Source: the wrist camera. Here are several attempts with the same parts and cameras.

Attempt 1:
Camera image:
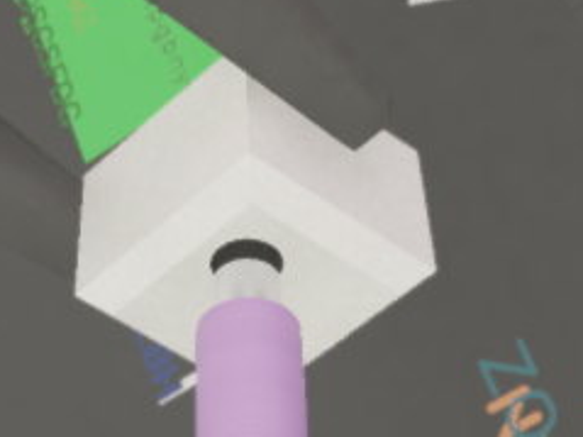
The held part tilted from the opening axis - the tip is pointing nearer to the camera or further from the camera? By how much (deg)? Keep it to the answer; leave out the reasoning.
0°
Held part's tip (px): (246, 282)
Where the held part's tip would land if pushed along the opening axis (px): (246, 264)
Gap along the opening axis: 2 mm

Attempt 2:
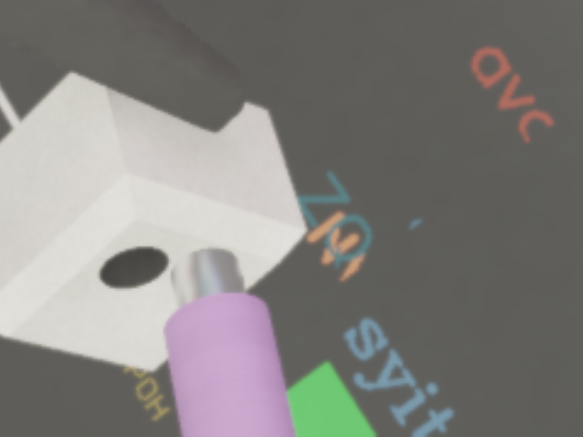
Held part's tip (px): (204, 267)
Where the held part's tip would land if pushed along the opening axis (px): (189, 211)
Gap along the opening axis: 6 mm

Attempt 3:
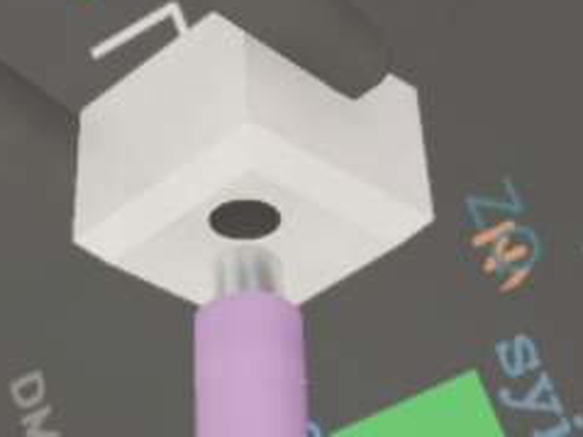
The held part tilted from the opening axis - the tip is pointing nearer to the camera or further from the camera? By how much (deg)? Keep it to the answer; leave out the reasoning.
0°
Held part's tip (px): (246, 263)
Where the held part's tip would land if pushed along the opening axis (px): (245, 220)
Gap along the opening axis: 4 mm

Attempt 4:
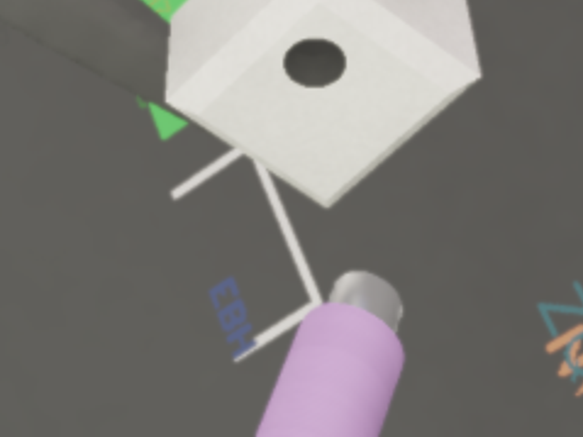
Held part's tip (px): (368, 297)
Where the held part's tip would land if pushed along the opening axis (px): (350, 83)
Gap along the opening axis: 29 mm

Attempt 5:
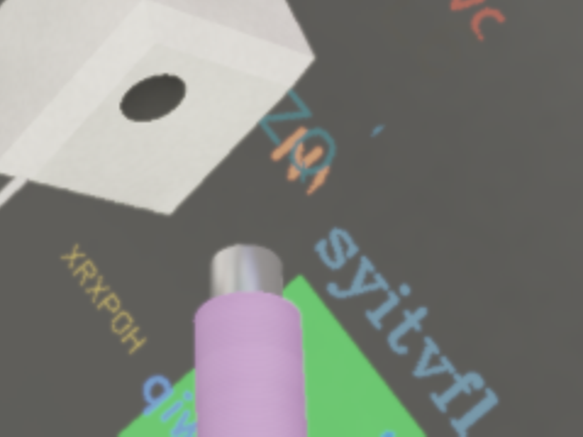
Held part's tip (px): (246, 263)
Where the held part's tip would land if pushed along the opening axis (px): (182, 110)
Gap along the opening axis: 18 mm

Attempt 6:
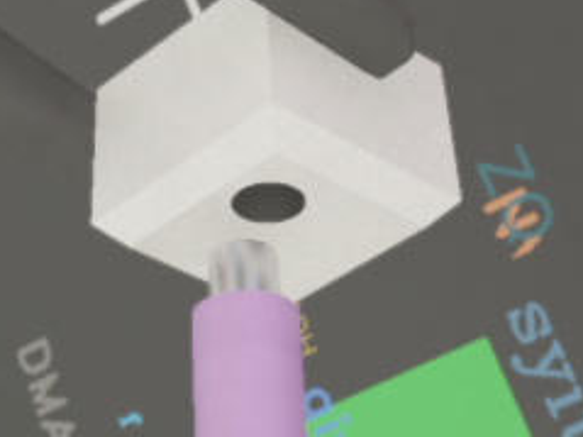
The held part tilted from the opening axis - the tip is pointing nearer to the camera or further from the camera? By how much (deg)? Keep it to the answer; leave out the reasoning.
Nearer, 3°
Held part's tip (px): (243, 255)
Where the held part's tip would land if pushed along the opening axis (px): (242, 223)
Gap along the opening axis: 3 mm

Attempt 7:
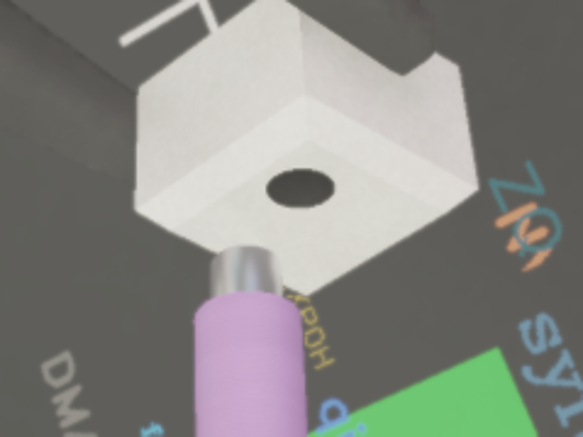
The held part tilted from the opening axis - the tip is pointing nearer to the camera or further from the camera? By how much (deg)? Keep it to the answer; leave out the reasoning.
0°
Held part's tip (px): (246, 263)
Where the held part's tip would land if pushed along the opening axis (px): (242, 161)
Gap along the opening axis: 10 mm

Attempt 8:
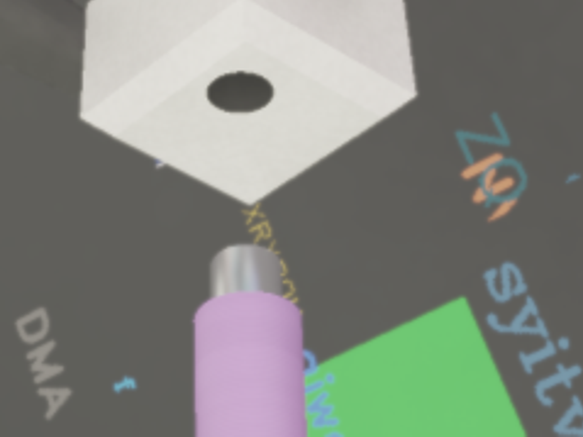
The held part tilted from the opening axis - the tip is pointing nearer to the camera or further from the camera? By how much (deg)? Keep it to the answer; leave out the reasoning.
0°
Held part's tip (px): (246, 263)
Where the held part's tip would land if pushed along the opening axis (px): (240, 92)
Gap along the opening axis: 18 mm
